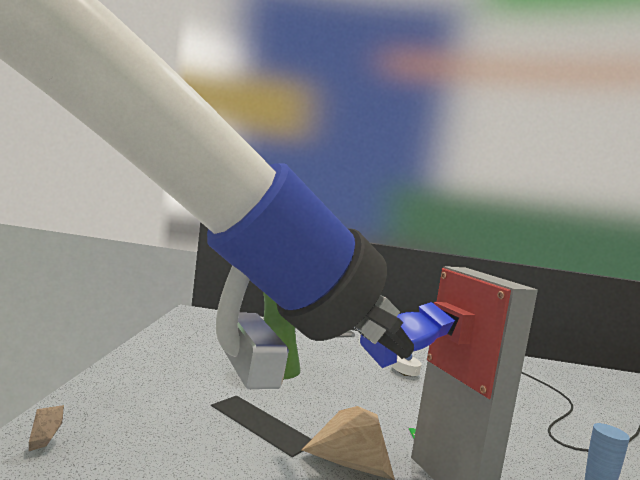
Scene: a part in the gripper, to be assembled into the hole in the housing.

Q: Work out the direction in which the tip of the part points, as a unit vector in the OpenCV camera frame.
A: [0.88, -0.21, 0.42]
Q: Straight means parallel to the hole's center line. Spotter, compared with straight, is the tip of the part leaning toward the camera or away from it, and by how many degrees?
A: Toward the camera, 4°
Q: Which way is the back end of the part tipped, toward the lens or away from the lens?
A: Away from the lens
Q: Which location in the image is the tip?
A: [441, 319]
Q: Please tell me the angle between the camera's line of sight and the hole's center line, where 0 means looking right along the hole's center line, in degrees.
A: 48 degrees
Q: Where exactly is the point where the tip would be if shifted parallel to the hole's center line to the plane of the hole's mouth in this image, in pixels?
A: [445, 319]
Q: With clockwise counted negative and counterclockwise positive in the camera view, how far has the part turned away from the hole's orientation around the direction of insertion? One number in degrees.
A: -16°
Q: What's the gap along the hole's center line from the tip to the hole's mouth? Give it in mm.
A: 4.4 mm
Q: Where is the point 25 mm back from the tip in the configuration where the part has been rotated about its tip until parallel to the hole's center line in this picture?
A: [417, 319]
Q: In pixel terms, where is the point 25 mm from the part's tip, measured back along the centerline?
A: [417, 328]
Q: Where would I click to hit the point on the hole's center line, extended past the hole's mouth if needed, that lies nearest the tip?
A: [441, 322]
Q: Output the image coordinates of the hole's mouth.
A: [445, 322]
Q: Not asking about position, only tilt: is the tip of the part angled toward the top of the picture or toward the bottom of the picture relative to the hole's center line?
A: Up
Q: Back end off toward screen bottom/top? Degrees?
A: Toward screen bottom, 16°
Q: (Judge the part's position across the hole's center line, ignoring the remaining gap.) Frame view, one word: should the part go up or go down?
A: down
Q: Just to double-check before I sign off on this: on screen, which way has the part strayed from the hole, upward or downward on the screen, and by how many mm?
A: Upward, 2.4 mm
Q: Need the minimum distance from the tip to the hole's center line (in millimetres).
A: 2.5 mm
